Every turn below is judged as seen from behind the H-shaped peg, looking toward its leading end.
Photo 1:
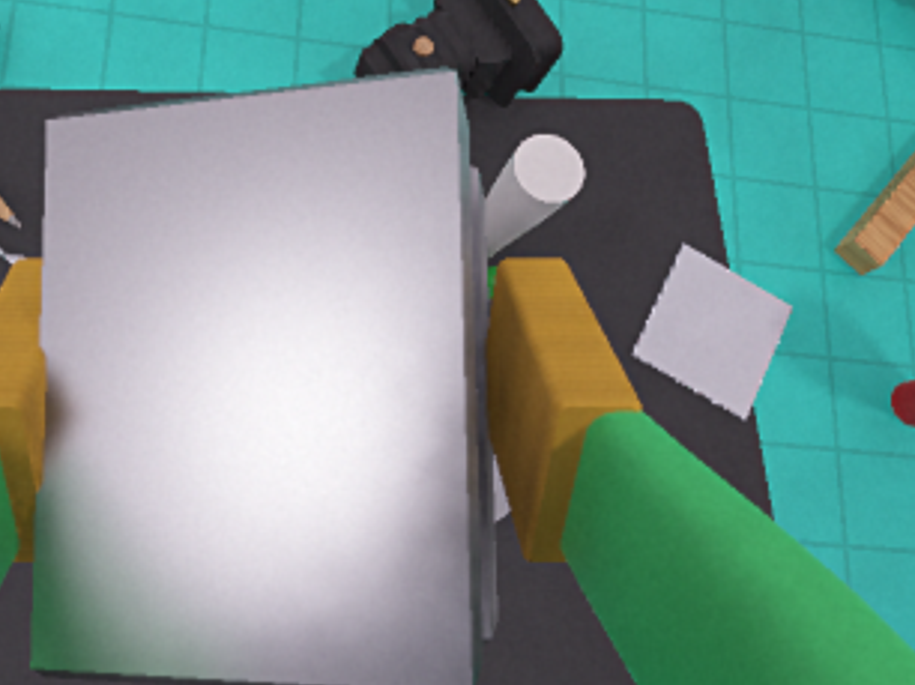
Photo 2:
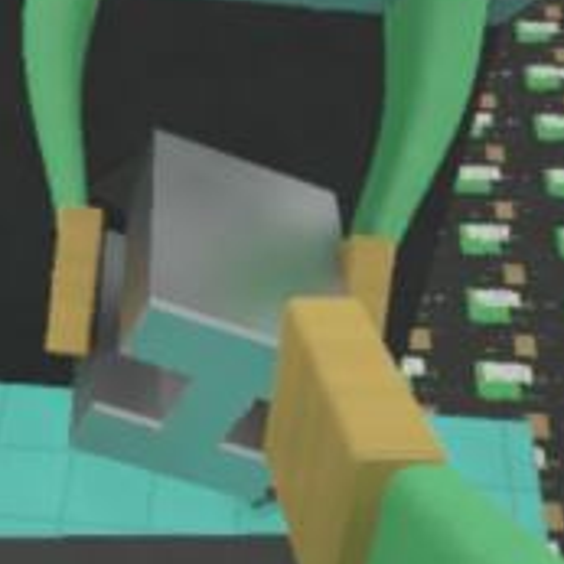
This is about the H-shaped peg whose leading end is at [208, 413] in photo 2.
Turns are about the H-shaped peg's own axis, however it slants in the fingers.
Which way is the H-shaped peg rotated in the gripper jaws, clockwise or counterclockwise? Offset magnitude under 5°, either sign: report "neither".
counterclockwise
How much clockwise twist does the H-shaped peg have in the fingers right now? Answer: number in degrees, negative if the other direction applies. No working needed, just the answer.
-16
